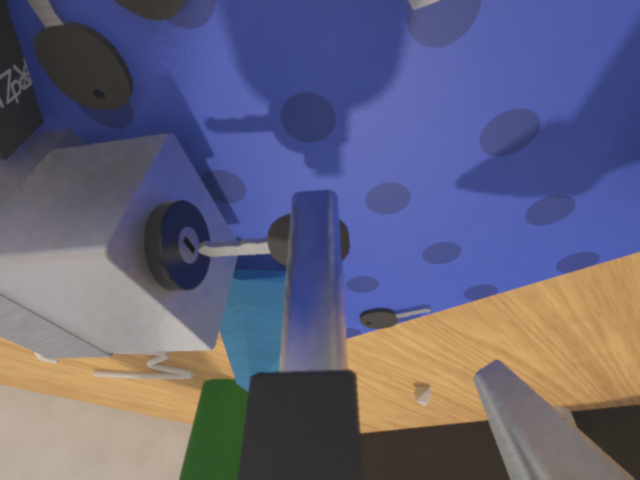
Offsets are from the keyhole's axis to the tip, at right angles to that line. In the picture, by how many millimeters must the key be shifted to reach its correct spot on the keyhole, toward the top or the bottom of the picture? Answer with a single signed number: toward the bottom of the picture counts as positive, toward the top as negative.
-1.7 mm
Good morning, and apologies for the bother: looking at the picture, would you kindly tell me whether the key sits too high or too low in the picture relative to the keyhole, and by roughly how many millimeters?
Too low, by 1.7 mm
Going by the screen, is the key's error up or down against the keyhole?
The error is down on the screen.
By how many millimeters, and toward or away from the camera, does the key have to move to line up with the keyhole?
1.9 mm toward the camera.
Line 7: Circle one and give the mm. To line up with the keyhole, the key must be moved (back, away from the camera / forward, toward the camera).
Forward, toward the camera, 1.9 mm
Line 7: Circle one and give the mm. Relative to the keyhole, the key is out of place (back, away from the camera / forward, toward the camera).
Back, away from the camera, 1.9 mm
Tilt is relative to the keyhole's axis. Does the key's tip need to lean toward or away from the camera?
It needs to lean away from the camera.
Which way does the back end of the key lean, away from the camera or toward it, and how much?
Away from the camera, 6 degrees.
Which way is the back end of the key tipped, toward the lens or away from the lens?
Away from the lens
